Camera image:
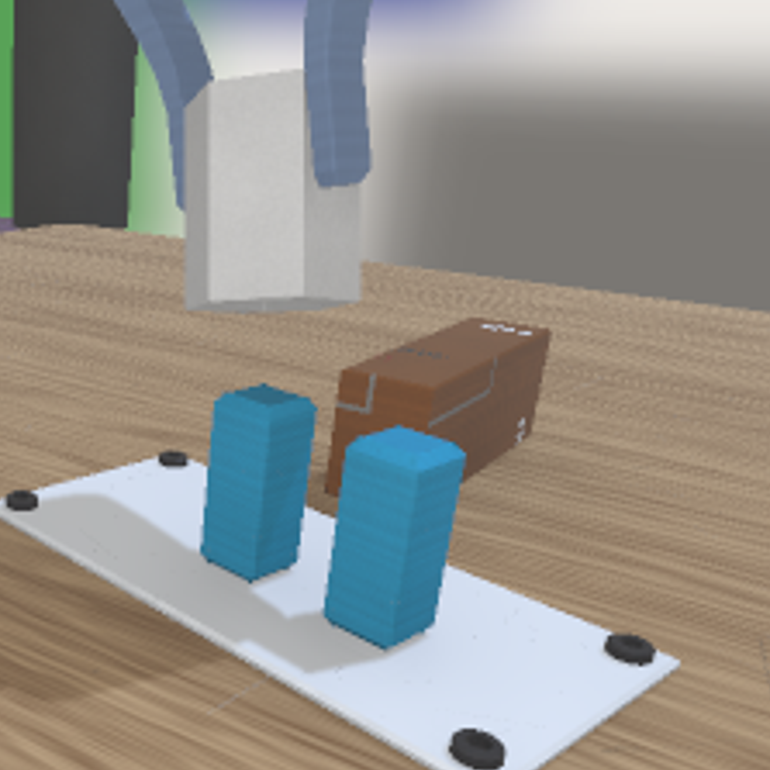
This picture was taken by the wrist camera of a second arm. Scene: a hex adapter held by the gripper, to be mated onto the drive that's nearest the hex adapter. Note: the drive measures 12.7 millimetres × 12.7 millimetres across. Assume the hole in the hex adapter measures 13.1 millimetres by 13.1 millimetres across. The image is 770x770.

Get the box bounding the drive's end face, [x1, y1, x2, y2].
[221, 382, 311, 407]
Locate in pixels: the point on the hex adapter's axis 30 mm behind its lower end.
(270,123)
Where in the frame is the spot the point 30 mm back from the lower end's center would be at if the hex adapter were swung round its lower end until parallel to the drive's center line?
(290,116)
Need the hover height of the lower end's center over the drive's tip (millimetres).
14 mm
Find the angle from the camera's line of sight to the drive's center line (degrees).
74 degrees
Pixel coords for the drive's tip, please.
(266,394)
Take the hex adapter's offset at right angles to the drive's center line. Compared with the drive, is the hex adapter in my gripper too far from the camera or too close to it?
It's too far from the camera.
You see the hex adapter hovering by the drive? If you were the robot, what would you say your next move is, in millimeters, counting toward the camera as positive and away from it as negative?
+3 mm
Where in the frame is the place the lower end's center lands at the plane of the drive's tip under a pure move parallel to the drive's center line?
(260,388)
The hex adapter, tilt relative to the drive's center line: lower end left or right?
Right
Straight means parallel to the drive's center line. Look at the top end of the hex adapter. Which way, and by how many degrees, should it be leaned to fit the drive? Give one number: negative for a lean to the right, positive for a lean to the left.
-6°
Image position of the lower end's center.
(269,306)
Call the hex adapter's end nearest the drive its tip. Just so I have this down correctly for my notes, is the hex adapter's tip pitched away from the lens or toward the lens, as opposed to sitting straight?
Toward
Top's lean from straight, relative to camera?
17° away from the camera.
